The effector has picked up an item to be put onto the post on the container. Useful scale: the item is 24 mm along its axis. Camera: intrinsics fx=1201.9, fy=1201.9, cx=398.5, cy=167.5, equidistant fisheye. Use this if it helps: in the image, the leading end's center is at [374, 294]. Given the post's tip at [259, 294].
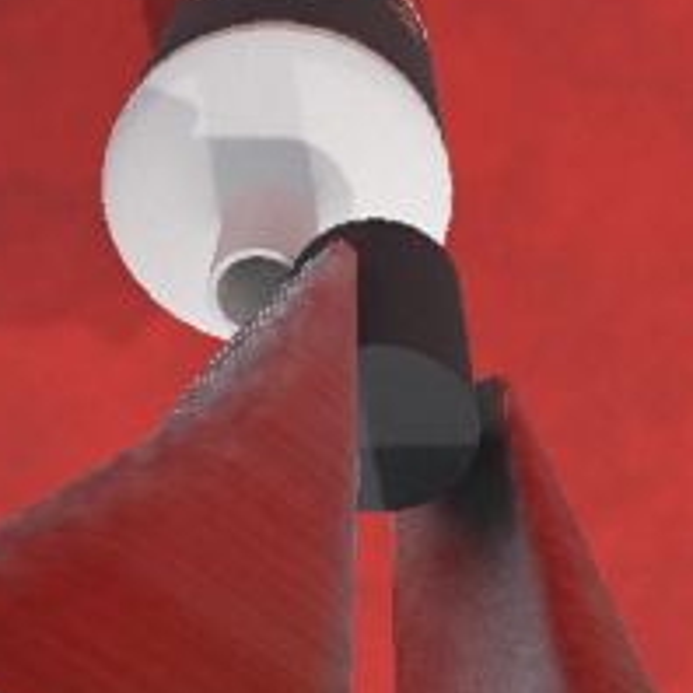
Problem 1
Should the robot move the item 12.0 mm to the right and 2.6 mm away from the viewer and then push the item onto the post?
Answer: No. That move goes the wrong way. Move the item 12.0 mm to the left and 2.6 mm away from the viewer. Then slide it straight on.
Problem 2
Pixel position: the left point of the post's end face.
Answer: [206, 290]
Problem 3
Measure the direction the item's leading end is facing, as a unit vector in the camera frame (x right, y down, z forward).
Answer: [-0.02, -0.40, 0.92]
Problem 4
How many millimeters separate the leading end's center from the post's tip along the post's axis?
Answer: 2.6 mm
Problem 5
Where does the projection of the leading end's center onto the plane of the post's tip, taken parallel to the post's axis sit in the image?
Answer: [373, 282]
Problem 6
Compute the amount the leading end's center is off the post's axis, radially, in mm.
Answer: 12.3
